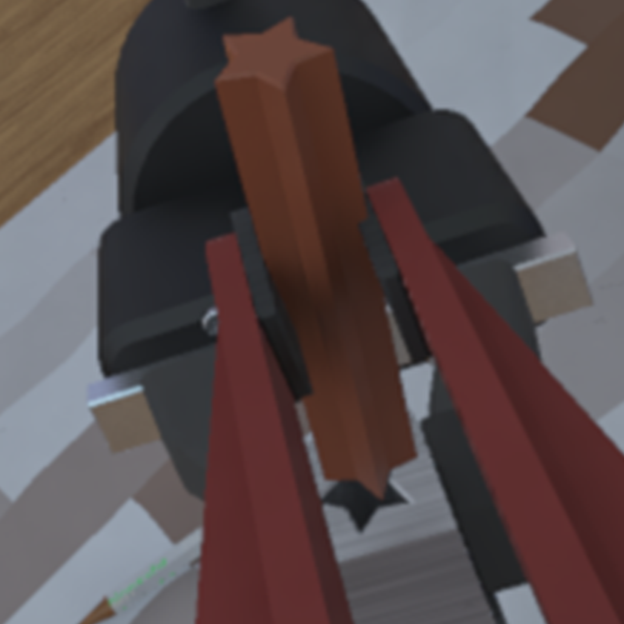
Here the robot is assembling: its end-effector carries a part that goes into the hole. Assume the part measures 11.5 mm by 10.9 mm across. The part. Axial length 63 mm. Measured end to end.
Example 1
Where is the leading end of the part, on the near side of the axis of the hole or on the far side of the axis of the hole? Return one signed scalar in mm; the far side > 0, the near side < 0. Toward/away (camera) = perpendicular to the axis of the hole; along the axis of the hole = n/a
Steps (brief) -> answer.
Tip at [366, 458], hole at [362, 486]
Gap along the axis ≈ 11.0 mm
Pushed straight in, it lands at [391, 514]
Its miss has a component of 36.1 px to the near side
Scale that way ≈ 7.07 px/mm
Offset = 36.1 / 7.07 = 5.1 mm
Answer: -5.1

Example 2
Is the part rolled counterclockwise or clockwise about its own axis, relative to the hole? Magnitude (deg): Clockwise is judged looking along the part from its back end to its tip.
counterclockwise, 20 deg

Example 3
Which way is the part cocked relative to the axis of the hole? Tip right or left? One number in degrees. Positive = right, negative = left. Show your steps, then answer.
Tip at [366, 458]
50 mm back along its center line: [292, 153]
If it were straight, that would be at [234, 152]
The difference has a component of 52.7 px right
At about 9.78 px/mm, that's 52.7 / 9.78 = 5.4 mm
Its back end leans asin(5.4 / 50) = 6° that way, so its tip points left
Answer: -6

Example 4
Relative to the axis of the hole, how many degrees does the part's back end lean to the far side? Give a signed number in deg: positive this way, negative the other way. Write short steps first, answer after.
Tip at [366, 458]
50 mm back along its center line: [292, 153]
If it were straight, that would be at [234, 152]
The difference has a component of 20.3 px to the near side
At about 6.12 px/mm, that's 20.3 / 6.12 = 3.3 mm
Its back end leans asin(3.3 / 50) = 4° that way, so its tip points to the far side
Answer: -4
